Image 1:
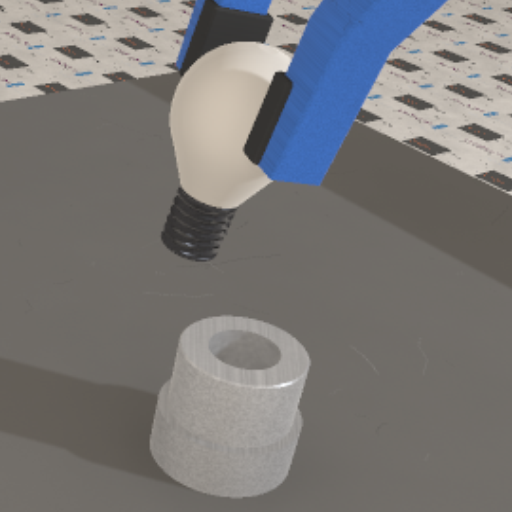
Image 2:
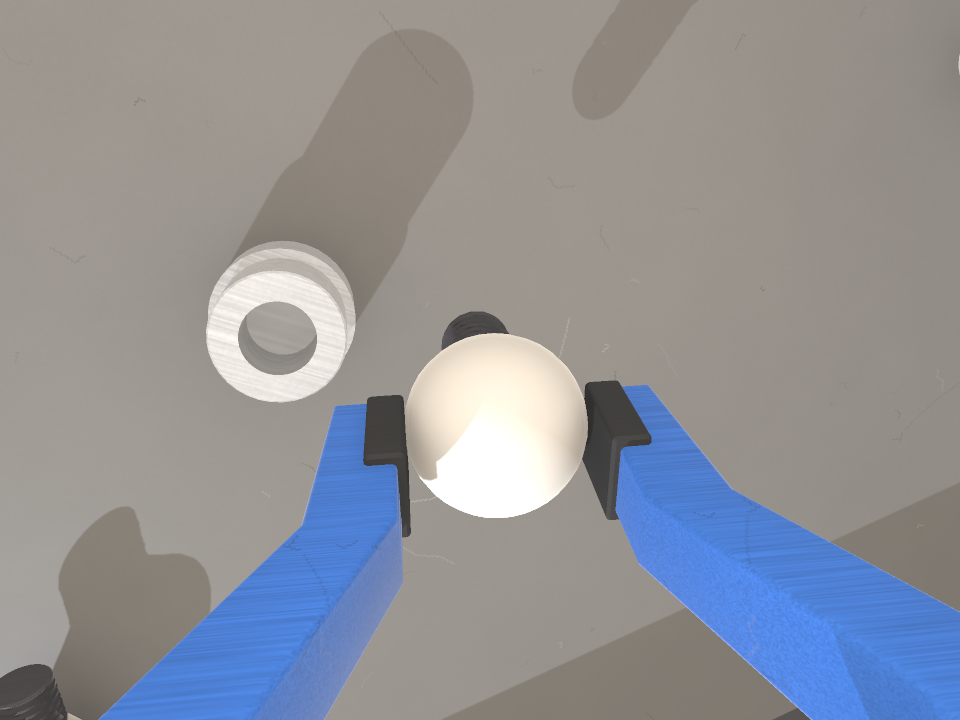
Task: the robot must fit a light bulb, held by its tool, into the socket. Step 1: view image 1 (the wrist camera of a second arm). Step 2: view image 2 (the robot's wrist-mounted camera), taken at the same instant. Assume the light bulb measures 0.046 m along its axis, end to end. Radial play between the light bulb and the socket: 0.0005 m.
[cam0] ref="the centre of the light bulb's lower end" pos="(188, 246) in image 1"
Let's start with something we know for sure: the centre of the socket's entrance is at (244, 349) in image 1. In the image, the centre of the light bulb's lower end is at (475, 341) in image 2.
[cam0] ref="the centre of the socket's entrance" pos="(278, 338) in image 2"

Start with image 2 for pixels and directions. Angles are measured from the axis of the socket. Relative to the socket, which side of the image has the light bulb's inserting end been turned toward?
Right
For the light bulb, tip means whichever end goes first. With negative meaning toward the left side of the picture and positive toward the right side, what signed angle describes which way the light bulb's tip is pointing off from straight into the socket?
+6.1°
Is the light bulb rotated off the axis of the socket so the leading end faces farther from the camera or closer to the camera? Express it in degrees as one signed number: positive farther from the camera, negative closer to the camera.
-8.5
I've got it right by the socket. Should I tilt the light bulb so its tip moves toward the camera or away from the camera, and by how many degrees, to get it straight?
Tip away from the camera, 8.5°
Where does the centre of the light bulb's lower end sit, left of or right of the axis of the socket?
Right
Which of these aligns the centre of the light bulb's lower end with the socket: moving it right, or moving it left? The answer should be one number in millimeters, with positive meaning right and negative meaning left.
-37.8
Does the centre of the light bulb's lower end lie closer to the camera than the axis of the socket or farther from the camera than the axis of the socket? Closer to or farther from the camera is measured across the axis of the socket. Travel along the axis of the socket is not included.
Farther
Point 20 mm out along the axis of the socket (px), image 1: (266, 261)
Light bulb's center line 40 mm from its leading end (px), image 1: (256, 78)
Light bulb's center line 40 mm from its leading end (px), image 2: (502, 454)
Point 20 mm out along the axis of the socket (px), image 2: (269, 370)
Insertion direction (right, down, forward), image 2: [-0.19, -0.29, 0.94]
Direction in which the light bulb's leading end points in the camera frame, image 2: [-0.10, -0.45, 0.89]
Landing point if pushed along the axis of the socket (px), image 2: (472, 337)
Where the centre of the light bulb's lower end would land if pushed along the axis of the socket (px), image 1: (185, 257)
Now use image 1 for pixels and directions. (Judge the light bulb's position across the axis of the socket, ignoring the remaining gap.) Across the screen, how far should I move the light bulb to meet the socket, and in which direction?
16.5 mm to the right
